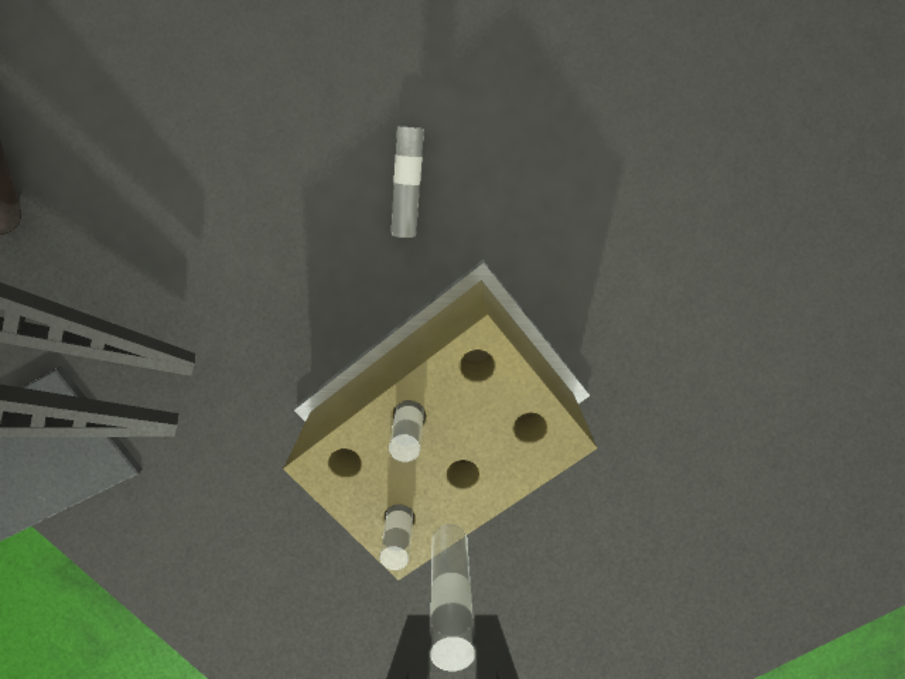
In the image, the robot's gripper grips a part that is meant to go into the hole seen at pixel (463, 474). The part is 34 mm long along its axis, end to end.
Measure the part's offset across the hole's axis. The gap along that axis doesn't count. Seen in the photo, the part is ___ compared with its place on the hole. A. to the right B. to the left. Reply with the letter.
B

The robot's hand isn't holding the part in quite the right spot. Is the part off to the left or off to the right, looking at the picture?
It's off to the left.

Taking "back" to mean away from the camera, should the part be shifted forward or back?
back
